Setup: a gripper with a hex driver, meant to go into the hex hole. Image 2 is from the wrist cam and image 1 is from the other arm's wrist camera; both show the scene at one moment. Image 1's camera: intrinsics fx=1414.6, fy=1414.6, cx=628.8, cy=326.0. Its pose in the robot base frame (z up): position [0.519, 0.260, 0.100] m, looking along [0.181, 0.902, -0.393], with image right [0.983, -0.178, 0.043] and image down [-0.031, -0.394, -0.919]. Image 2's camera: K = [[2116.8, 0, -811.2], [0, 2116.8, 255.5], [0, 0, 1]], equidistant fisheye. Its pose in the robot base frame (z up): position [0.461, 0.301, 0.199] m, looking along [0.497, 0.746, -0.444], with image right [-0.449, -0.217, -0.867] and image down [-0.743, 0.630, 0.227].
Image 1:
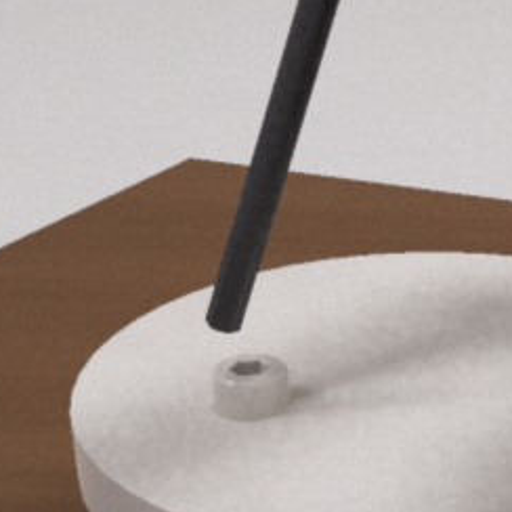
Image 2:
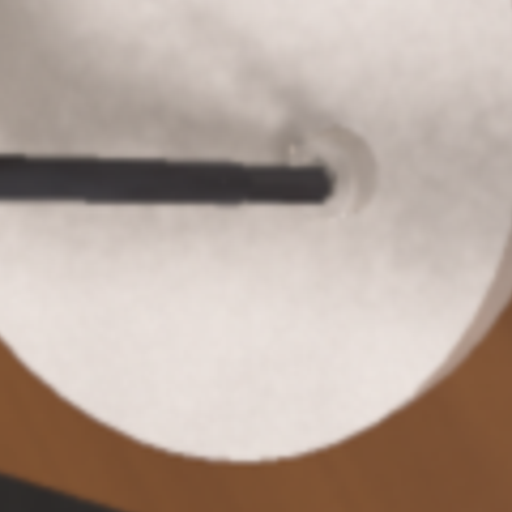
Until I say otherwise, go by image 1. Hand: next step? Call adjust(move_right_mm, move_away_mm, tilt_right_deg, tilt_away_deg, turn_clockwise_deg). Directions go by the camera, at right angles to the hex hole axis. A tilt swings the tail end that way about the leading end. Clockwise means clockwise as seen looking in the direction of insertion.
adjust(2.5, 3.4, -19, 0, -13)
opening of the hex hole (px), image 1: (249, 367)
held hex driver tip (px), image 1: (221, 327)
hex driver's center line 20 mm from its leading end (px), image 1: (275, 146)
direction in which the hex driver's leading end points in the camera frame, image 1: [-0.35, 0.89, 0.28]
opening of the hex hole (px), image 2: (317, 180)
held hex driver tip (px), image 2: (318, 185)
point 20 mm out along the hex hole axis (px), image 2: (196, 229)
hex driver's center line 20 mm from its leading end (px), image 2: (148, 181)
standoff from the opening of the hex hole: 6.3 mm
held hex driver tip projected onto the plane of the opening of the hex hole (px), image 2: (354, 171)
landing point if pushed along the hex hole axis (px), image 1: (226, 382)

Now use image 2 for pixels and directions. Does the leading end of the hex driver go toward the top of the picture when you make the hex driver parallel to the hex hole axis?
yes
